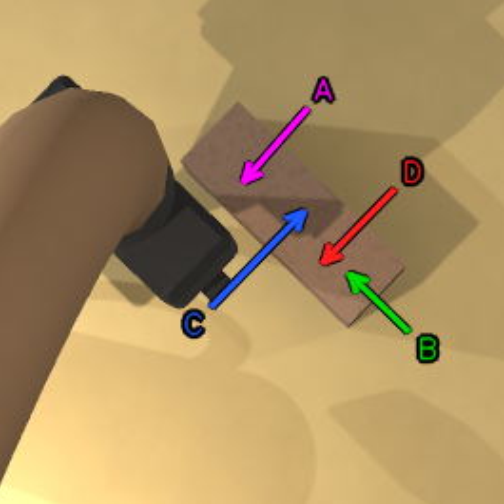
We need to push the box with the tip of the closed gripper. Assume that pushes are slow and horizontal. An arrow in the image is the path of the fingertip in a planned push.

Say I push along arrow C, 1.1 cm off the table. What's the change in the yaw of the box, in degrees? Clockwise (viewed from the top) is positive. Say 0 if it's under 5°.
0
